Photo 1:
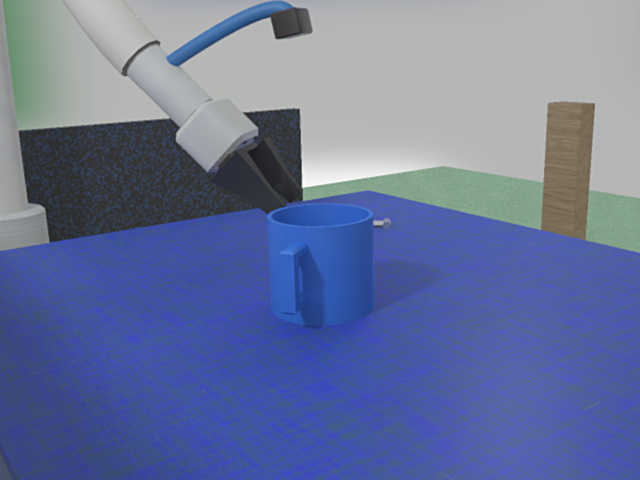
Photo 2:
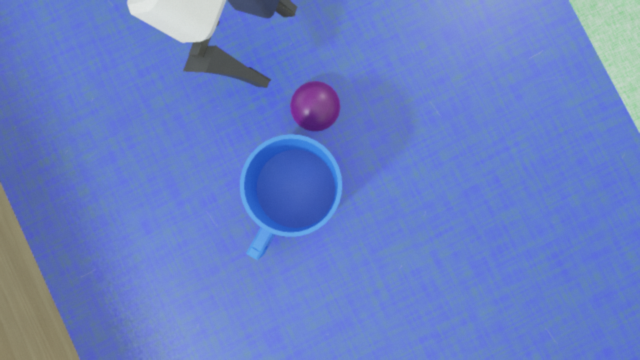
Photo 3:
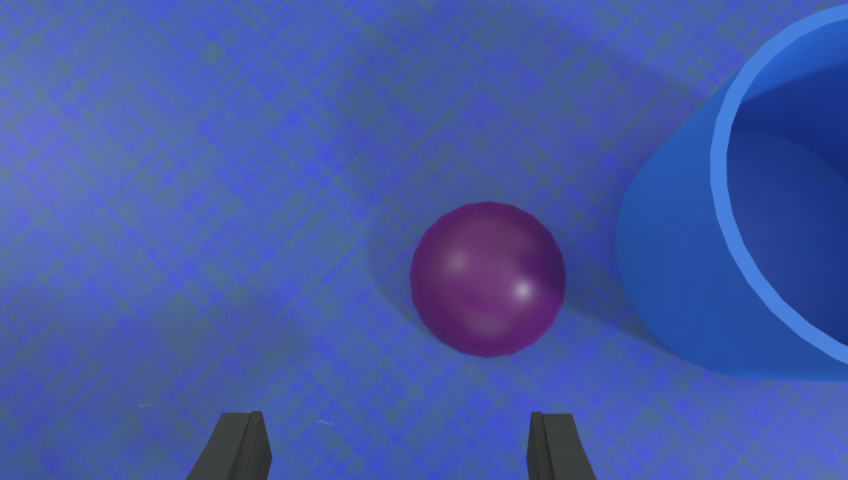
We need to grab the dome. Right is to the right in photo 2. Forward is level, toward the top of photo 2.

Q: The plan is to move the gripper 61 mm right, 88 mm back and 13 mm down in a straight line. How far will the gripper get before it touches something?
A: About 54 mm
